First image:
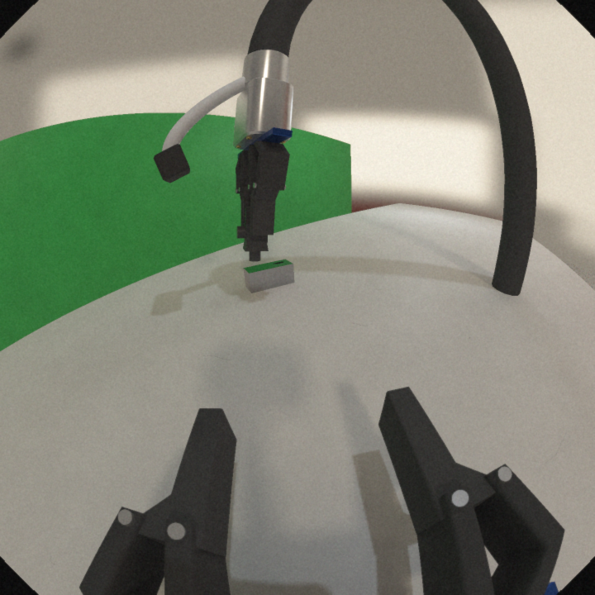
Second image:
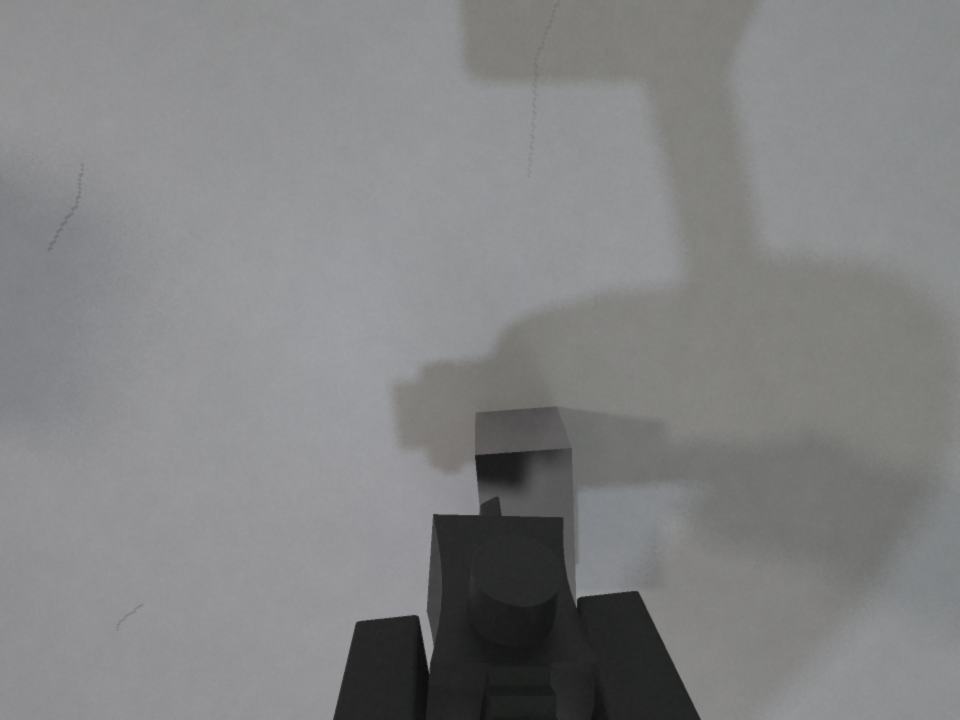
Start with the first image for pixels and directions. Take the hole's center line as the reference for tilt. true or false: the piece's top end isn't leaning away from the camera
false
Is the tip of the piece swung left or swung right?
It's swung left.
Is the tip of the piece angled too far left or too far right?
Too far left
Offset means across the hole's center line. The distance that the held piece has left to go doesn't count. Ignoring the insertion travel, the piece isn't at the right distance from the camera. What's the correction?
Move it farther from the camera.
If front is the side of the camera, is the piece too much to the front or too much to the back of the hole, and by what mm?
Too much to the front, 19.2 mm.
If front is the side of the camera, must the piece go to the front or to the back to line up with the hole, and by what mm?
To the back, 19.2 mm.
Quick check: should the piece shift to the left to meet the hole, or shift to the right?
It should shift to the right.
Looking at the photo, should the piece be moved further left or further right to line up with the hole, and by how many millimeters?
Further right, 23.9 mm
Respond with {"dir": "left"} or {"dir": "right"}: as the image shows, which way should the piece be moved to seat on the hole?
{"dir": "right"}
